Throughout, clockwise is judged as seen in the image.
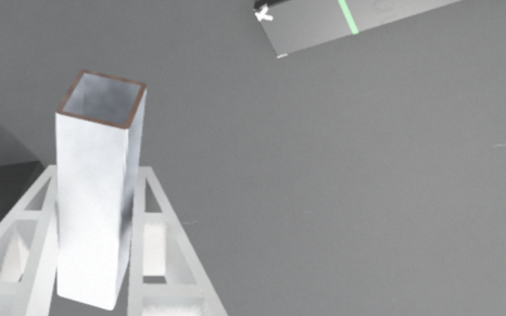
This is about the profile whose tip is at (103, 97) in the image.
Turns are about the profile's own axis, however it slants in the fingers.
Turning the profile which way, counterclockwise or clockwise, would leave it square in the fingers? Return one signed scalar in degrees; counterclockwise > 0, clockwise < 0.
13.0
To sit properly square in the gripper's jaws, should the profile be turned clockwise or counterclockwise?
counterclockwise
